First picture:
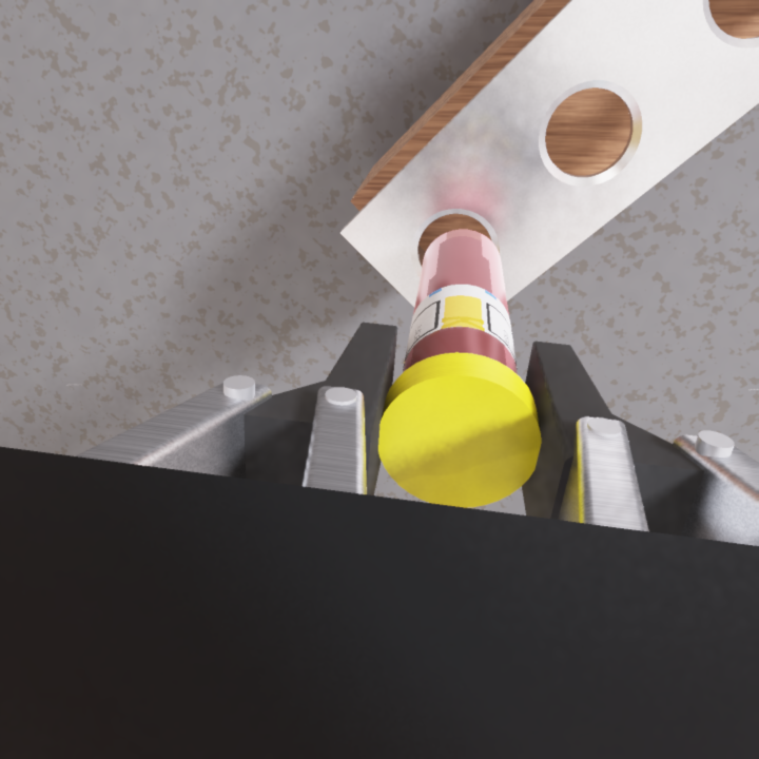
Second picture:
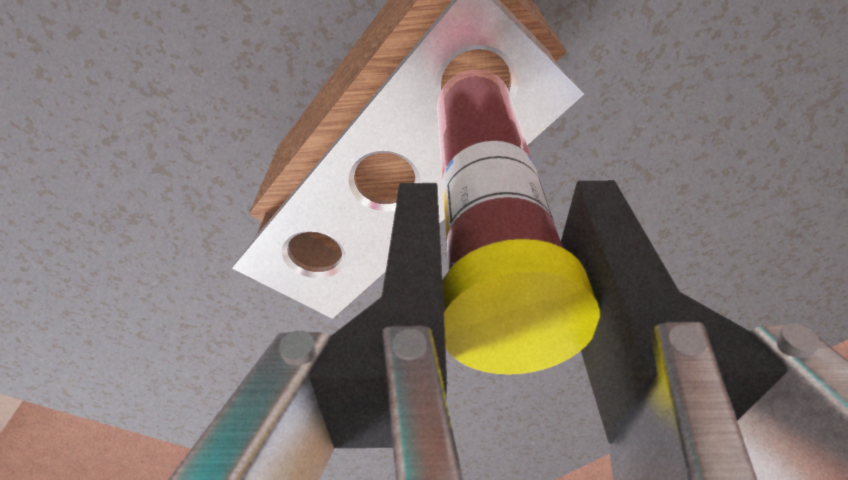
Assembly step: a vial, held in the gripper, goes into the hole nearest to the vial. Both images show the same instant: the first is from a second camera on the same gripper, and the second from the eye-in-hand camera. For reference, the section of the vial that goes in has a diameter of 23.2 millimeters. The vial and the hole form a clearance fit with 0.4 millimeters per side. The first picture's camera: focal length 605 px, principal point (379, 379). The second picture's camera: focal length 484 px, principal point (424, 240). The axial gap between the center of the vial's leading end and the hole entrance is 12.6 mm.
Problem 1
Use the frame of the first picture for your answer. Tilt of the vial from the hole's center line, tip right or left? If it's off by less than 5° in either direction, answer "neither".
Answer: neither
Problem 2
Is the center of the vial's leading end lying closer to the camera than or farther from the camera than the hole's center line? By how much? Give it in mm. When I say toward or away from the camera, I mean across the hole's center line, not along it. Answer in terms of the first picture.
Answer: 0.0 mm
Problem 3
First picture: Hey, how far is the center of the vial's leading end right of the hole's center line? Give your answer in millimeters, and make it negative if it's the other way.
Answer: 2.2
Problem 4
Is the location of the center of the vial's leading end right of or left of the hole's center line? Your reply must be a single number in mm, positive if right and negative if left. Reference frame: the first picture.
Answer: 2.2
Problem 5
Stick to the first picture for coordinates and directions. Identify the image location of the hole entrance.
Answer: (454, 253)
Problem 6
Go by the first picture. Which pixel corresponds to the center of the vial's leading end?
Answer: (461, 266)
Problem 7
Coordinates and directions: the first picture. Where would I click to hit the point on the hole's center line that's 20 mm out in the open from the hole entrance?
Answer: (453, 275)
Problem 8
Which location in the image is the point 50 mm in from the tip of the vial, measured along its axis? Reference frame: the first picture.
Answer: (459, 341)
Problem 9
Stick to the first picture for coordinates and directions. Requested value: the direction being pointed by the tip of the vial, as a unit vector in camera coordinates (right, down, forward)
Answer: [0.12, -0.50, 0.86]
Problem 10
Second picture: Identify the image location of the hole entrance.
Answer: (476, 87)
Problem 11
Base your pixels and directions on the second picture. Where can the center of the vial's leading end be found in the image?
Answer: (473, 104)
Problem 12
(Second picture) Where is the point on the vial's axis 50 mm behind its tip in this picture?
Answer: (491, 195)
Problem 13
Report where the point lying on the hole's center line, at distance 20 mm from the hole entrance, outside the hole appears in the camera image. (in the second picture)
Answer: (482, 114)
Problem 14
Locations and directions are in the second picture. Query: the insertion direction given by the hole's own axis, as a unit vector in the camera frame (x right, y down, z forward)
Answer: [-0.01, -0.65, 0.76]
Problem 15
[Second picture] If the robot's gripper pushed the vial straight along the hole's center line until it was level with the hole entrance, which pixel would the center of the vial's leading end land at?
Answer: (470, 88)
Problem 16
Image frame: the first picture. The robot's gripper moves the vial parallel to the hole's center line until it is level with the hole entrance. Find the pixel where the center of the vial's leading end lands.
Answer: (461, 253)
